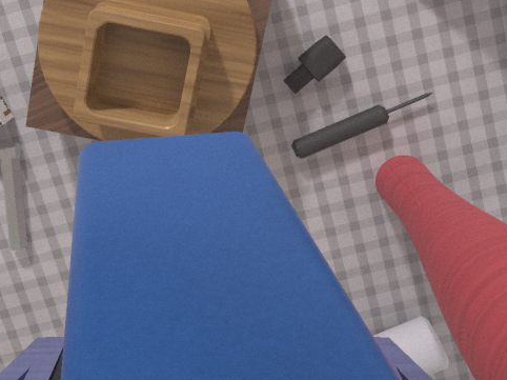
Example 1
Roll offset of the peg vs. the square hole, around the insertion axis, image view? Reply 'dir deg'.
ccw 11
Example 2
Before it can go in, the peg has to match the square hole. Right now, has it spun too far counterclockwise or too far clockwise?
counterclockwise
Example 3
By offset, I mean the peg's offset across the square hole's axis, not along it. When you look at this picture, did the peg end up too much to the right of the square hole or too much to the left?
right
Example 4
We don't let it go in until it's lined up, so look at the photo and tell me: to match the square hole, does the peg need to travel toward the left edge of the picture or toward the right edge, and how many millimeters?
Toward the left edge, 17.7 mm
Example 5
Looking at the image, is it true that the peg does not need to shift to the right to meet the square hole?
Yes
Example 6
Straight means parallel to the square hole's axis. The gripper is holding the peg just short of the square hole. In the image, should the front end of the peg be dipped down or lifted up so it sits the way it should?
down
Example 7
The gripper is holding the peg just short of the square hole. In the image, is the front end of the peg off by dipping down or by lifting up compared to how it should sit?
up
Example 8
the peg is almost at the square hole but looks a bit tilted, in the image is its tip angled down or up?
its tip is angled up.
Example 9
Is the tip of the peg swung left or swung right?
It's swung left.
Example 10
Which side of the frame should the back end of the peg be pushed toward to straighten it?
Left
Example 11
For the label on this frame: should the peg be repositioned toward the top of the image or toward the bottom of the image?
Top
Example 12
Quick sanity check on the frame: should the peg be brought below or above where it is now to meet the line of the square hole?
Above
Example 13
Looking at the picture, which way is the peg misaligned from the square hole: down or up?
Down
